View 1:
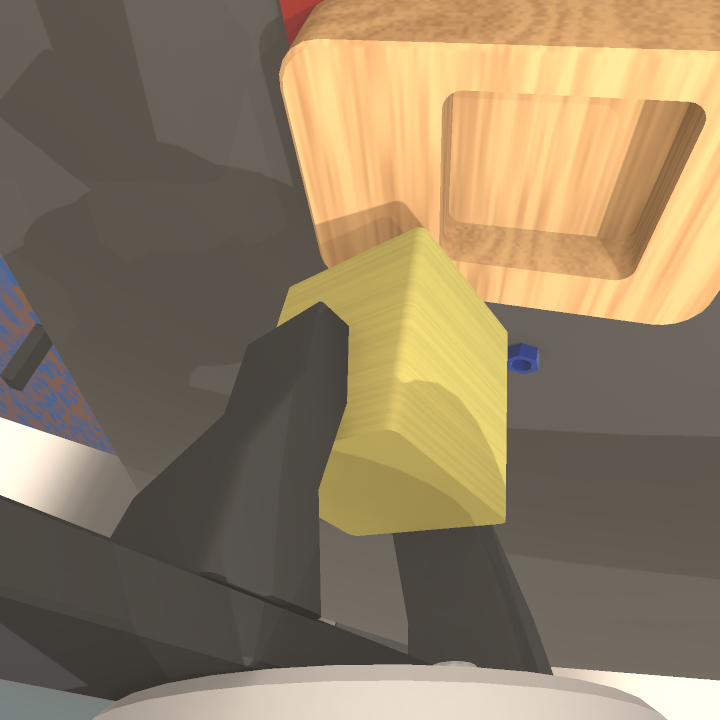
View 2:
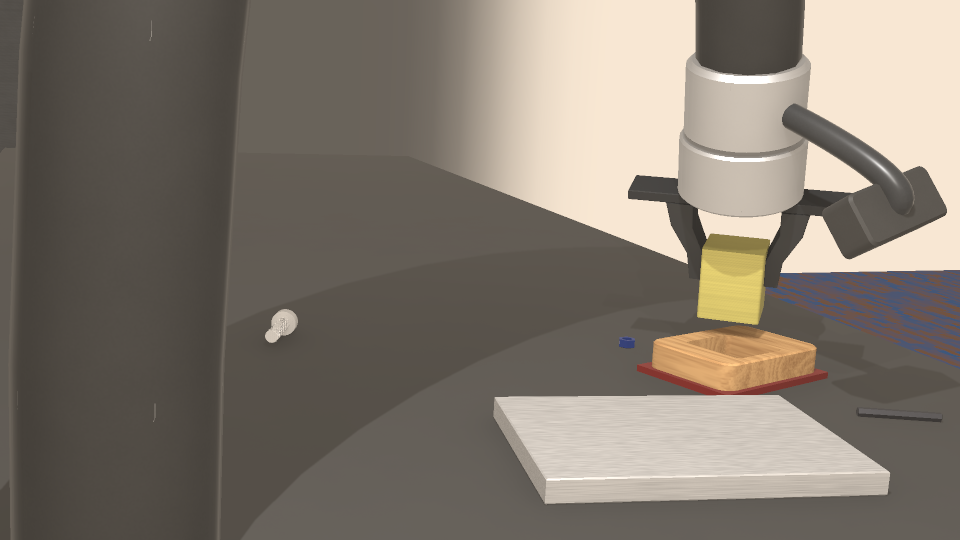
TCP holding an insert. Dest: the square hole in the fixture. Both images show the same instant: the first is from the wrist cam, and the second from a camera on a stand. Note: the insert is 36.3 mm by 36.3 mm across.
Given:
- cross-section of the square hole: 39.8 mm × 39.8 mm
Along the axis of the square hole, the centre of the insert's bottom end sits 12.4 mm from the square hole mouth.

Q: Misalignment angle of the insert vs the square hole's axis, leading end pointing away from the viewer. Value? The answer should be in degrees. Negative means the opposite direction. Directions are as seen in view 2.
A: 7
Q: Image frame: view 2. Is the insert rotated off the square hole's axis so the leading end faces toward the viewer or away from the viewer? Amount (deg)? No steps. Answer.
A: Away, 7°
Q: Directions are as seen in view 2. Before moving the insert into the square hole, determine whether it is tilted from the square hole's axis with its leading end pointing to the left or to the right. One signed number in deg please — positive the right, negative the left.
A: 0
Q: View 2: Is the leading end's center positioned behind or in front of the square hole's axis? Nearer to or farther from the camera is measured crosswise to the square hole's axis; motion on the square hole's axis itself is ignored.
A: Behind
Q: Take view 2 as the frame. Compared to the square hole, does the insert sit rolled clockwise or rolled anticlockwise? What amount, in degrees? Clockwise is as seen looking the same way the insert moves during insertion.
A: Anticlockwise, 33°
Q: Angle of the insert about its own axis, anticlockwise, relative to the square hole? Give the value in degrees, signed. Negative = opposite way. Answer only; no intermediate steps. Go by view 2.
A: 33
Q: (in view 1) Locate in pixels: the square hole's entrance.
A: [547, 197]
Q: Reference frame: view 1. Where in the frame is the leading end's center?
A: [398, 312]
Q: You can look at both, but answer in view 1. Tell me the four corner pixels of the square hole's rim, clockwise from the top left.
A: [442, 89], [715, 103], [629, 282], [438, 259]
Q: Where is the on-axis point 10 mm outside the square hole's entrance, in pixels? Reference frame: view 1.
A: [542, 236]
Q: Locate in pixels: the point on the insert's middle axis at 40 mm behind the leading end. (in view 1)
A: [370, 478]
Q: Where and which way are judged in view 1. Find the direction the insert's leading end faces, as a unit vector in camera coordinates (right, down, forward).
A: [0.16, -0.80, 0.57]
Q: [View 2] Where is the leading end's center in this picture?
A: [730, 311]
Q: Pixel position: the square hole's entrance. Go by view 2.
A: [733, 345]
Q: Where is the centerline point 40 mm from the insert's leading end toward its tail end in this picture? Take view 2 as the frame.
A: [736, 248]
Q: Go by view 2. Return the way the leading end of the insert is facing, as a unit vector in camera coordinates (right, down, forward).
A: [-0.01, 0.95, 0.31]
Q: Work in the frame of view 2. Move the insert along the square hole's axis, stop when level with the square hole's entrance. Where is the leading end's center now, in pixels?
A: [728, 331]
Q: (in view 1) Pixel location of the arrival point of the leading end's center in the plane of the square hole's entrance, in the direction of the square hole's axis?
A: [410, 270]
